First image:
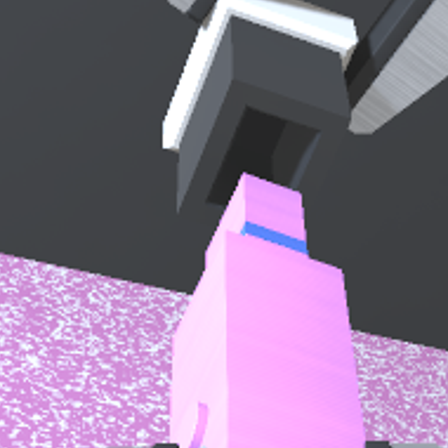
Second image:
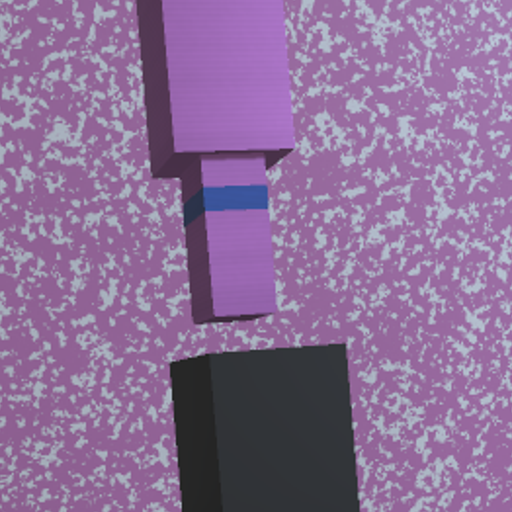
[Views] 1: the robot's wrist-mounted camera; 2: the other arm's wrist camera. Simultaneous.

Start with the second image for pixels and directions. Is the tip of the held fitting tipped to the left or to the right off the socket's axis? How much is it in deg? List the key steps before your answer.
Tip at (233, 318)
20 mm back along its center line: (216, 113)
If it were straight, that would be at (216, 113)
The difference has a component of 0.0 px to the left
At about 10.3 px/mm, that's 0.0 / 10.3 = 0.0 mm
Its rear end leans asin(0.0 / 20) = 0° that way
Answer: 0°
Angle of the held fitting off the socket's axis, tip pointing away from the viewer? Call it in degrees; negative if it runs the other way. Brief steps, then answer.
Tip at (233, 318)
20 mm back along its center line: (216, 113)
If it were straight, that would be at (216, 113)
The difference has a component of 0.0 px toward the viewer
At about 2.41 px/mm, that's 0.0 / 2.41 = 0.0 mm
Its rear end leans asin(0.0 / 20) = 0° that way
Answer: 0
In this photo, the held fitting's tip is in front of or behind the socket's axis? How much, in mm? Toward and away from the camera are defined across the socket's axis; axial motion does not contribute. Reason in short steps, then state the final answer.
The second image: tip at (233, 318), socket at (252, 353)
The first image: tip at (252, 221), socket at (262, 168)
Let g be the gap along the axis, d the offset away from the second image's camera, and s the offset to the right in the second image
s ≈ -1.6 mm
In the second image it looks 3.5 mm out along the axis: 1.0 g - 0.03 d = 3.5
In the first image it looks 5.2 mm out along the axis: 0.48 g + 0.67 d - 0.57 s = 5.2
Solving: g = 3.6 mm, d = 3.8 mm
Answer: 3.8 mm behind
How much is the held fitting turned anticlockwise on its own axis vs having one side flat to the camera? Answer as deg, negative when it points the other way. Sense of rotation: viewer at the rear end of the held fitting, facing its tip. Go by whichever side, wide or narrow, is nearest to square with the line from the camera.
14
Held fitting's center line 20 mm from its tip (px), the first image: (257, 335)
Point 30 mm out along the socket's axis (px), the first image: (272, 339)
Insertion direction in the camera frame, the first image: [-0.03, -0.56, 0.83]
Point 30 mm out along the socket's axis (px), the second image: (225, 34)
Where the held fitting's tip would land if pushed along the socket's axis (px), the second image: (236, 355)
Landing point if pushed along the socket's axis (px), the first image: (251, 203)
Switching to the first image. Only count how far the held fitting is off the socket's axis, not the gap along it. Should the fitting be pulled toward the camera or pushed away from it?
pulled
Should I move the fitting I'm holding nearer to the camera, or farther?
I should move it nearer.
